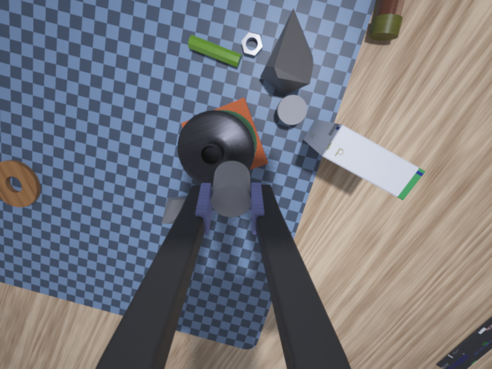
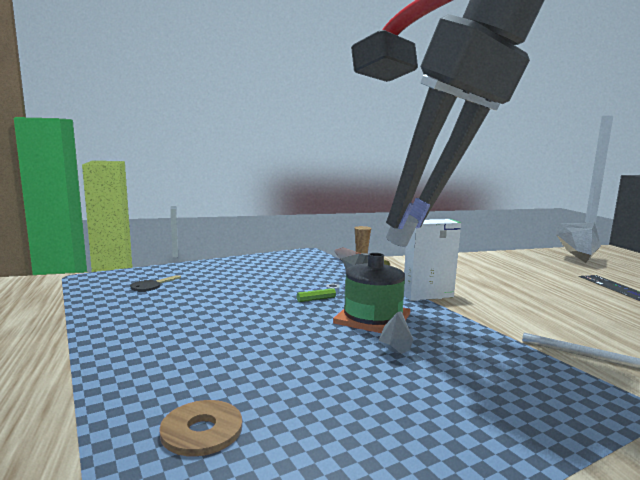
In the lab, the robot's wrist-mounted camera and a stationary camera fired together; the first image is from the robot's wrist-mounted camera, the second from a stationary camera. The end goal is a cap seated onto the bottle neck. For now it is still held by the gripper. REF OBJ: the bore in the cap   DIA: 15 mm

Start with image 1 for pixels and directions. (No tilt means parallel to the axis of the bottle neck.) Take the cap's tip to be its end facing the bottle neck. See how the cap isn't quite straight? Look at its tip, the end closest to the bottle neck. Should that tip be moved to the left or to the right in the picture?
Right

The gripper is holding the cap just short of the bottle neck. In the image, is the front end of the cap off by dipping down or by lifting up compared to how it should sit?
up

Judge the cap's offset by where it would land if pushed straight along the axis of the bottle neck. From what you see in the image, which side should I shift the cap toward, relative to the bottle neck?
The left

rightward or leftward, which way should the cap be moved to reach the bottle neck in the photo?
leftward

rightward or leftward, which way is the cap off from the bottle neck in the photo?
rightward

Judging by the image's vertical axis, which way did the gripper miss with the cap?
Down

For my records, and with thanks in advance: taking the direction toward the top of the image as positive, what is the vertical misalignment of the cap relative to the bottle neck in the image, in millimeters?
-9 mm

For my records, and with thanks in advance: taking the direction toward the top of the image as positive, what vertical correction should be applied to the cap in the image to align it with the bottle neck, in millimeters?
+9 mm
